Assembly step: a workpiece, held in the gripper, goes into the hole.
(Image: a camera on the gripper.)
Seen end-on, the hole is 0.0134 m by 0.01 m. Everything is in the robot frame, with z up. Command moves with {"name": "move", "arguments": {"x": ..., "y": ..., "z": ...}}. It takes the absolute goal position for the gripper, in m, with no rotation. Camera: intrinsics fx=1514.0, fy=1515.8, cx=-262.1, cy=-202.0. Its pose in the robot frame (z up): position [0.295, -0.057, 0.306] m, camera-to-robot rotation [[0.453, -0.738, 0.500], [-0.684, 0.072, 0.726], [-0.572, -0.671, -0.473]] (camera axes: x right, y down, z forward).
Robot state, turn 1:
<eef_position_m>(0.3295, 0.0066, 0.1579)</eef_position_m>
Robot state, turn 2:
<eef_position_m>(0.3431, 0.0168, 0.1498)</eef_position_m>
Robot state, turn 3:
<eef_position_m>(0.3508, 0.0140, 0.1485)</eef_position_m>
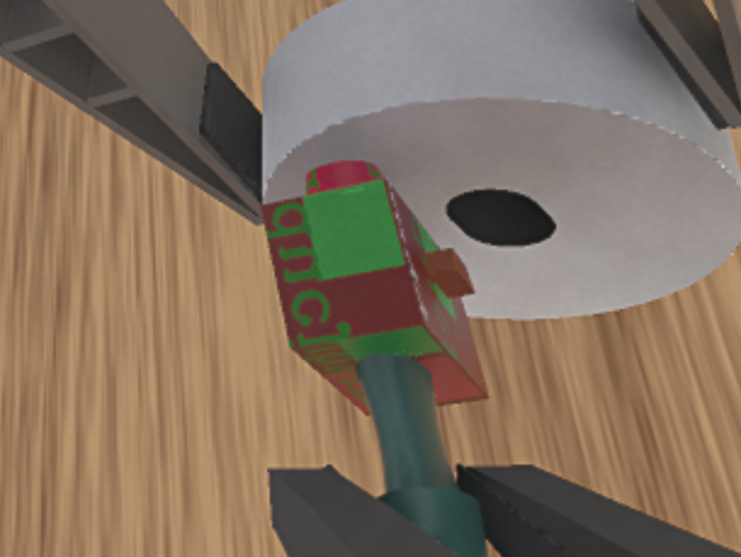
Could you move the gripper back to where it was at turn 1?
{"name": "move", "arguments": {"x": 0.3295, "y": 0.0066, "z": 0.1579}}
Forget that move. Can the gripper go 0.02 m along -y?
{"name": "move", "arguments": {"x": 0.3508, "y": -0.0060, "z": 0.1485}}
